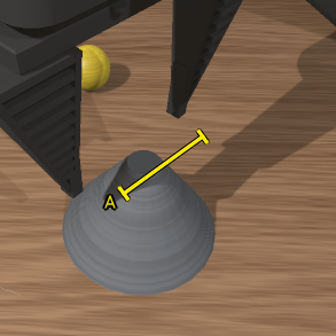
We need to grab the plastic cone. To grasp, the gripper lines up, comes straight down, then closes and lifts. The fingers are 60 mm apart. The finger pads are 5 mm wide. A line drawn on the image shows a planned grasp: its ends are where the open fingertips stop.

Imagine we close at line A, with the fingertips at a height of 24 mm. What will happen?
A finger hits the plastic cone on the way in.
